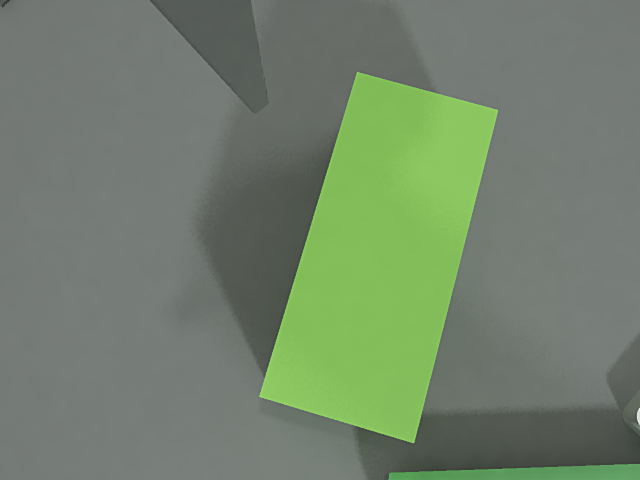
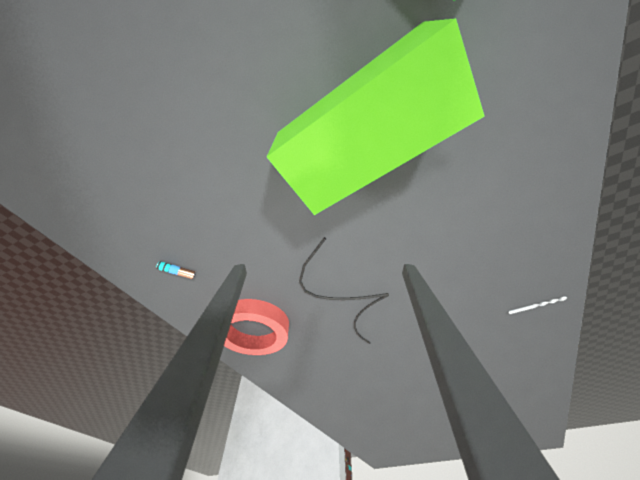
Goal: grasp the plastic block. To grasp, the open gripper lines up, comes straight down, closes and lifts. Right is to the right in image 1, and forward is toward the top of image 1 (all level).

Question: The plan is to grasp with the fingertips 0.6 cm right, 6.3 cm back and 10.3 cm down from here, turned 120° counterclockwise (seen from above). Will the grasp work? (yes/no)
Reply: yes
